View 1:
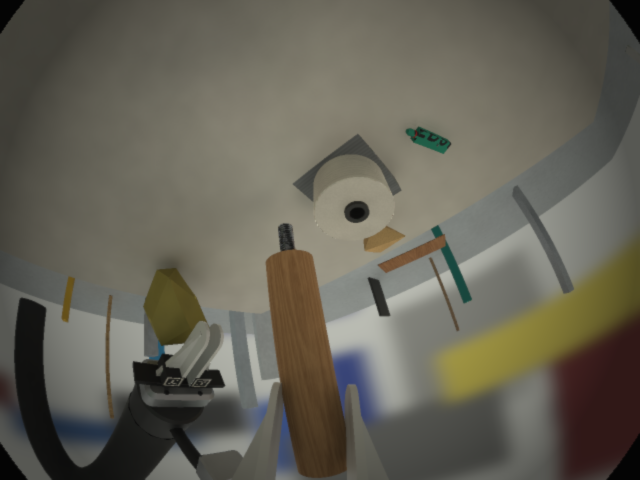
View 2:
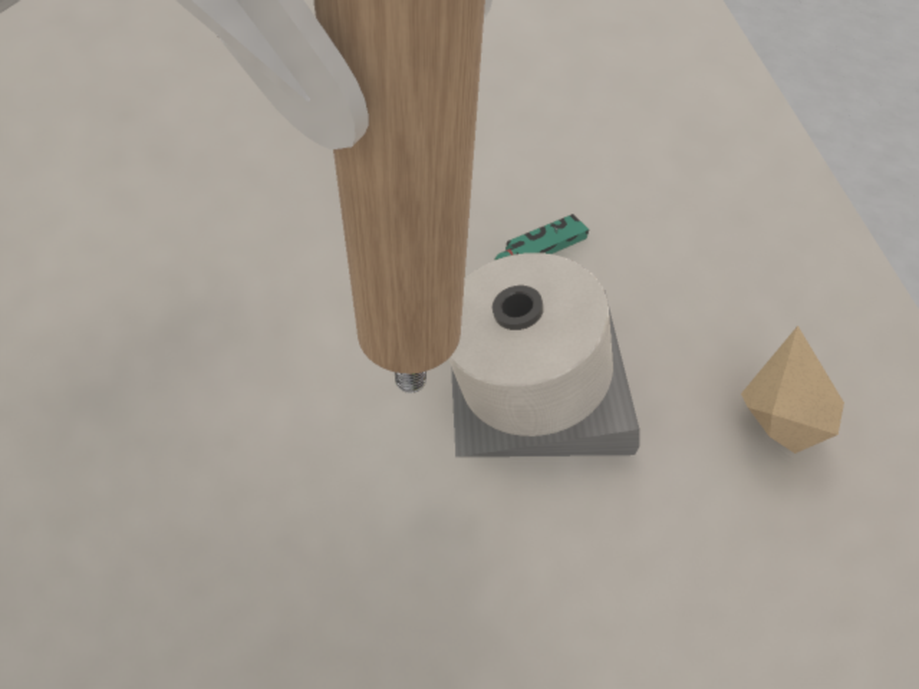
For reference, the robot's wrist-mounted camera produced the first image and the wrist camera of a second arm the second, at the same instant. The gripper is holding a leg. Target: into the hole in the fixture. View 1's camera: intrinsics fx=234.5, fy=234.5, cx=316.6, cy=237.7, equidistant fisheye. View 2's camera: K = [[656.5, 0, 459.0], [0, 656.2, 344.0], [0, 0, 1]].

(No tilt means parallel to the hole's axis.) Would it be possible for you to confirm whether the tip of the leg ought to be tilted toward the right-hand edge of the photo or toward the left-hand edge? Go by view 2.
It ought to be tilted toward the right-hand edge.
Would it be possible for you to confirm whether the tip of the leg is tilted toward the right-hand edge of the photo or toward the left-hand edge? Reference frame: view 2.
It is tilted toward the left-hand edge.
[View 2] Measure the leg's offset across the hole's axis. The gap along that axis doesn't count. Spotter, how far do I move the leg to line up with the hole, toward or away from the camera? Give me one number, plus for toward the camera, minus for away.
-22.3 mm
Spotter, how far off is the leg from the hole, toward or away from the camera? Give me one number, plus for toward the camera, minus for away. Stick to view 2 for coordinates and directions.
+22.3 mm
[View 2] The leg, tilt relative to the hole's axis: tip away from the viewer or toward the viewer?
away
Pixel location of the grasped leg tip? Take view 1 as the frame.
(285, 226)
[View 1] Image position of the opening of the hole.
(357, 213)
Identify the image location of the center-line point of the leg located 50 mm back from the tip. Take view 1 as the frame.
(298, 320)
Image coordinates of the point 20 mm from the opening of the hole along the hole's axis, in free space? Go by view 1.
(362, 238)
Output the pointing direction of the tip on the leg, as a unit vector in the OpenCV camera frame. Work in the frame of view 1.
[-0.17, -0.84, 0.51]
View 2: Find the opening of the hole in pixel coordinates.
(517, 304)
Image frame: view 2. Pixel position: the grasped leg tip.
(410, 380)
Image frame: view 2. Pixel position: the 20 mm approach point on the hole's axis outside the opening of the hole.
(505, 255)
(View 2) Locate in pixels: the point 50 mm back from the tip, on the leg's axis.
(406, 236)
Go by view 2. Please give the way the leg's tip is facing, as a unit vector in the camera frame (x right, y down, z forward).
[-0.04, 0.59, 0.80]
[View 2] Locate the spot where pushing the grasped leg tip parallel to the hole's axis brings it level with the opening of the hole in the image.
(423, 405)
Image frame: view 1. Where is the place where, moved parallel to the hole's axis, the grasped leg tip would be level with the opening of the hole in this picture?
(286, 212)
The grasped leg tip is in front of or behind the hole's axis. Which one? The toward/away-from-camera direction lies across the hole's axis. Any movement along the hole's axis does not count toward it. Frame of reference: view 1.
in front
